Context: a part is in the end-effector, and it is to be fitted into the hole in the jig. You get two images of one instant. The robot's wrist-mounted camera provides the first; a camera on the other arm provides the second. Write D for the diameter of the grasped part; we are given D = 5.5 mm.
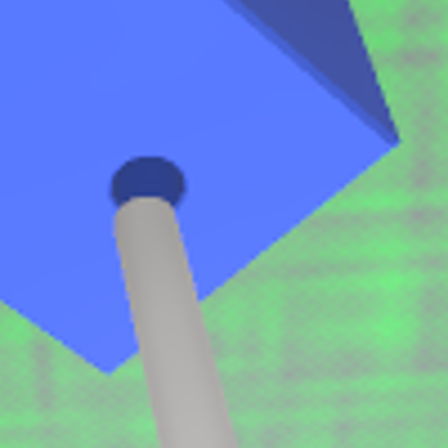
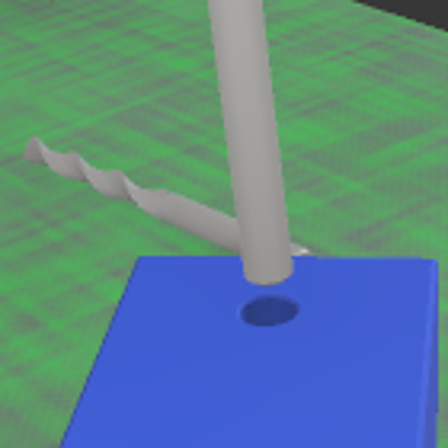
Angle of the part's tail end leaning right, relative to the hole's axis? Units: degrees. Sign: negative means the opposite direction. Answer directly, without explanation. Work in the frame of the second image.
-2.8
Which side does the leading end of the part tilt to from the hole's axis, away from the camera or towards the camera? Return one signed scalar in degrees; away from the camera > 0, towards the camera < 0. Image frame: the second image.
-2.6
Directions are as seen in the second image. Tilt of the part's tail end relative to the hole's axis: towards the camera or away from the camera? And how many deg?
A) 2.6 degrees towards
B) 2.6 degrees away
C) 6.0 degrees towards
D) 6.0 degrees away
B
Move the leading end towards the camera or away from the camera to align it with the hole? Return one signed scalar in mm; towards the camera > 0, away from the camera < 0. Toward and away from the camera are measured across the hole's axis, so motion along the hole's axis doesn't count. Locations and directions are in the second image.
-0.6
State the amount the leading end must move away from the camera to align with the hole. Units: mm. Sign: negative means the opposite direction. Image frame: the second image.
0.6
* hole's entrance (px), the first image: (147, 188)
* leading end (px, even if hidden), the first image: (143, 219)
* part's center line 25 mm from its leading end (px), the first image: (189, 410)
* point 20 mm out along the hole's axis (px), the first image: (166, 331)
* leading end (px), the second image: (269, 277)
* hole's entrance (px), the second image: (268, 310)
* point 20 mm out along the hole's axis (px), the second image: (256, 152)
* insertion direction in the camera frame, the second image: [0.05, 0.80, 0.59]
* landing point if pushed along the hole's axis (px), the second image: (271, 312)
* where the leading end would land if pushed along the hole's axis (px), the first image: (139, 188)
